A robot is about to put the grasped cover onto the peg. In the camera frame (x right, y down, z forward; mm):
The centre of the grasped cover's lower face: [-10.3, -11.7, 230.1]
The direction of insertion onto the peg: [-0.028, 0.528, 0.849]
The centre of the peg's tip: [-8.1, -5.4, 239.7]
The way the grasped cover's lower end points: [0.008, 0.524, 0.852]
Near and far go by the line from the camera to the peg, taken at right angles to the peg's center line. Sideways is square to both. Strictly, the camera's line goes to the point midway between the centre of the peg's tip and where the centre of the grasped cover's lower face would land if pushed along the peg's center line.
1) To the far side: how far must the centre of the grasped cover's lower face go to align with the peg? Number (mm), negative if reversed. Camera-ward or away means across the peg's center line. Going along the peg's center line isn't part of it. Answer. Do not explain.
-0.3
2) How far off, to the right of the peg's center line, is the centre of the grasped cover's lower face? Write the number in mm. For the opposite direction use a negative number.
-2.5
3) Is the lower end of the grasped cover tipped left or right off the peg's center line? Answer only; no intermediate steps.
right
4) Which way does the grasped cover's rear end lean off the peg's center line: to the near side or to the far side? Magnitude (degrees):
near side, 0.2°
